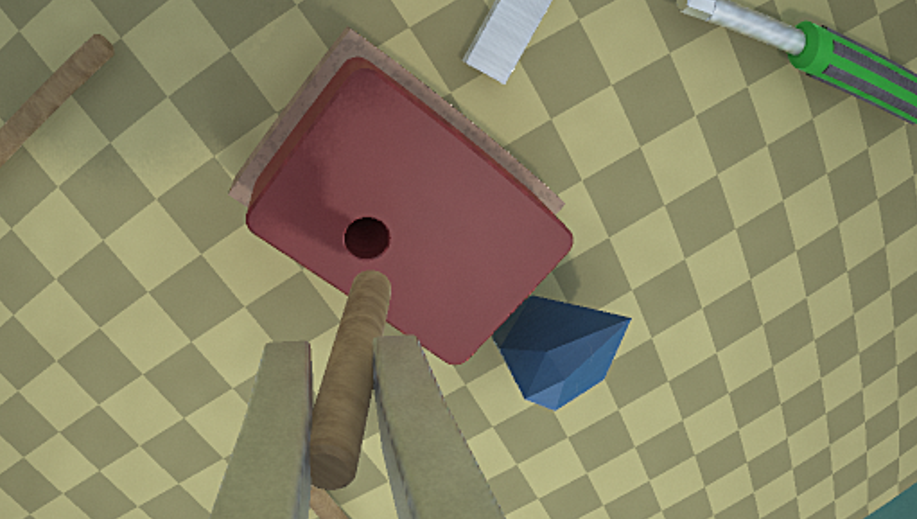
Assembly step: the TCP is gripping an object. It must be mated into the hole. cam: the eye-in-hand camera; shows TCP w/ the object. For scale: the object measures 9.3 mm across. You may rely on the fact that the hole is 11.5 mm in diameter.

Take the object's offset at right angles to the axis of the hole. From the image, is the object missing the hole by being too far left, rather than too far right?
Yes
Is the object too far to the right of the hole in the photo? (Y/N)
N
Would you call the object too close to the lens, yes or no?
No
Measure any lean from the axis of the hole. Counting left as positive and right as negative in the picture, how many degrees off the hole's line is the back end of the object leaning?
11°
